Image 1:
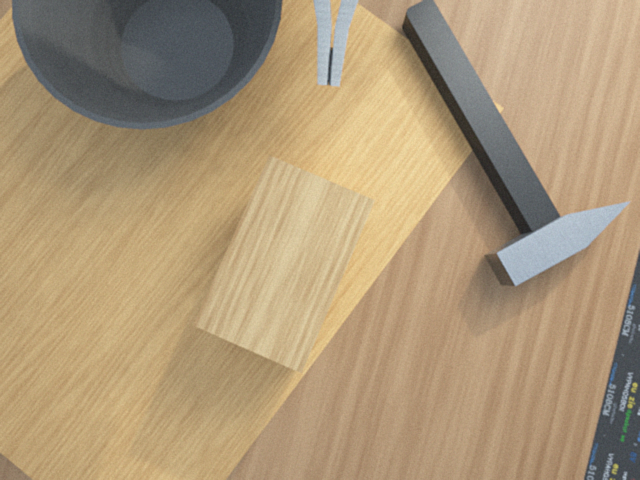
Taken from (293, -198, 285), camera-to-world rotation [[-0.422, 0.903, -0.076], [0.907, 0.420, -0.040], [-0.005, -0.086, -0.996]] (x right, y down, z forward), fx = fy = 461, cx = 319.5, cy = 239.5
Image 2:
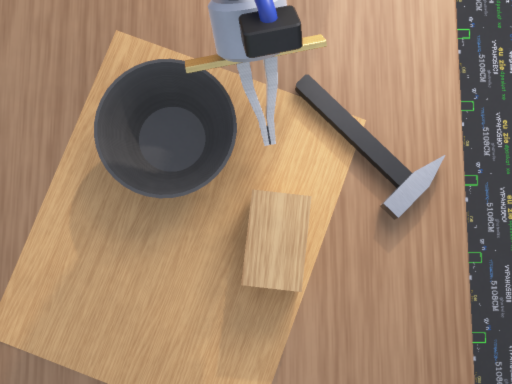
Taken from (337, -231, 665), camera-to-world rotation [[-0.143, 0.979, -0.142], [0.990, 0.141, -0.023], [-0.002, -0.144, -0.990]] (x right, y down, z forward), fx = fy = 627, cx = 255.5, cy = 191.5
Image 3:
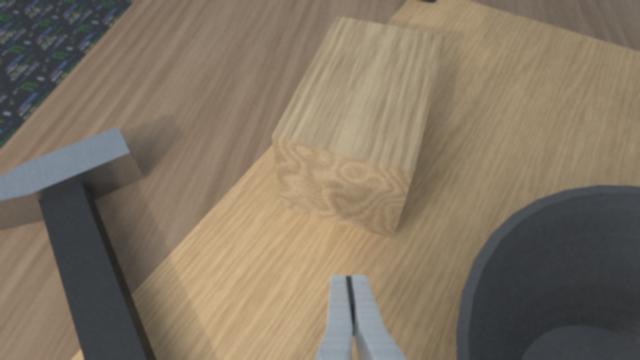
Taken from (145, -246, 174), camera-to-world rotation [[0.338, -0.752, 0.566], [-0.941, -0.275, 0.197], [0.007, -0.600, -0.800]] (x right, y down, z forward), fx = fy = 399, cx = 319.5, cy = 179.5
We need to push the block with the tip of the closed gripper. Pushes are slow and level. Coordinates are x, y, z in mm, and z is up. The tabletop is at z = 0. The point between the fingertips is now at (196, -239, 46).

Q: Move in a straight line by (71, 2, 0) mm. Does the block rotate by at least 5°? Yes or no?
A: Yes

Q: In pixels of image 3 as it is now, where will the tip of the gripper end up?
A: (392, 139)

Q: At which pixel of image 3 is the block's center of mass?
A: (363, 121)

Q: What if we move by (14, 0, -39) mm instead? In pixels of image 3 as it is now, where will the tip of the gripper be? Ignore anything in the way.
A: (352, 294)

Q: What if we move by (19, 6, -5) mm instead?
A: (346, 243)

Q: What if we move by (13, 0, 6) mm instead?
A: (360, 246)
